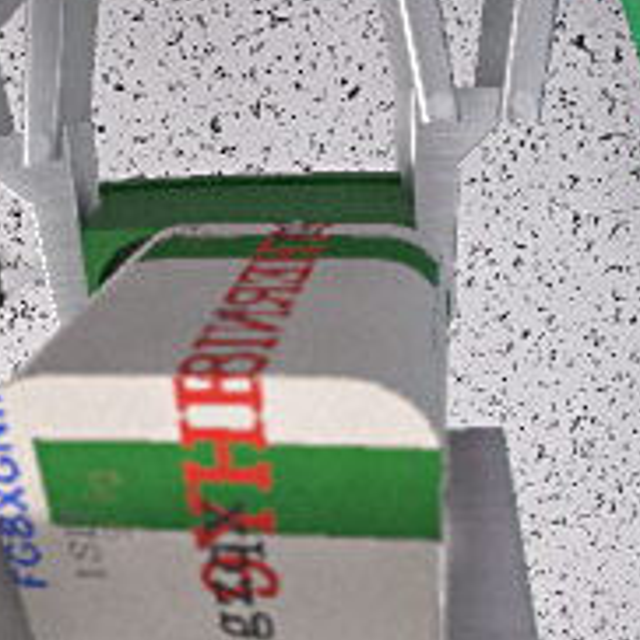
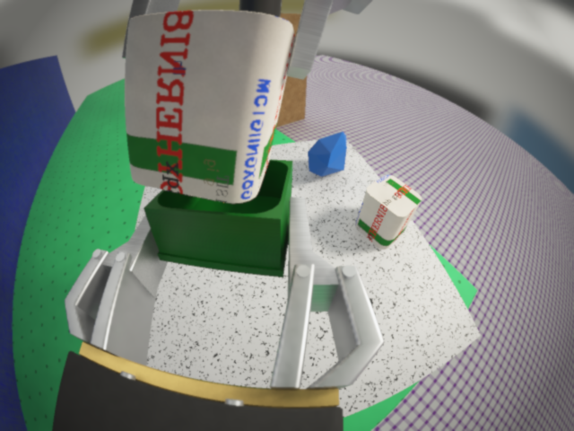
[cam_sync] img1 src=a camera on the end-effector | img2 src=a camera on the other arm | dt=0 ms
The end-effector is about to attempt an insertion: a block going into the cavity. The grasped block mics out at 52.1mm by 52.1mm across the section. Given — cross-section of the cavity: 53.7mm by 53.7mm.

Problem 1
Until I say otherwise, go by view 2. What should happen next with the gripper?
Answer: Tilt the block's tail end 8.9 degrees left and 6.3 degrees to the far side, pivoting on its leading end. Move the block 9 mm right and 2 mm to the far side. Then slide it straight in.

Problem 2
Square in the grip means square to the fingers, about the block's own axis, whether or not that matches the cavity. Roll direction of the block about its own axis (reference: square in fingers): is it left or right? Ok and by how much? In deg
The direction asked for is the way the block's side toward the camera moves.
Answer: 3.8 degrees left
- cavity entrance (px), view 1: (252, 372)
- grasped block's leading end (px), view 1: (292, 371)
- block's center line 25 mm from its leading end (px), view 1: (263, 444)
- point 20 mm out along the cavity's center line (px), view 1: (251, 428)
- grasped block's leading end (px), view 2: (206, 162)
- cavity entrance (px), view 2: (227, 179)
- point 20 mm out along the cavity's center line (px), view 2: (223, 137)
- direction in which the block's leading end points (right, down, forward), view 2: [-0.21, 0.78, 0.59]
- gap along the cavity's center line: 10 mm
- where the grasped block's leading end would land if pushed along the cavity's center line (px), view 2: (209, 183)
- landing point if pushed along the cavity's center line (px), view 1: (290, 345)

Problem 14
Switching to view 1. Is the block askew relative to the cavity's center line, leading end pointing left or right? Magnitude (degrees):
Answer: 10.7 degrees right

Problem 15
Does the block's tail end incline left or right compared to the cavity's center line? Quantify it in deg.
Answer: 10.7 degrees left

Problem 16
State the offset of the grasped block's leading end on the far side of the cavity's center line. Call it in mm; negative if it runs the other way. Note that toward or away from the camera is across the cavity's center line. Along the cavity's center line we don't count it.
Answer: -5

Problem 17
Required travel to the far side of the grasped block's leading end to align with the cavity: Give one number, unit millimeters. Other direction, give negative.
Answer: 5

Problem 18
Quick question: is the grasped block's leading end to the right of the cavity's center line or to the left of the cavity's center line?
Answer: right
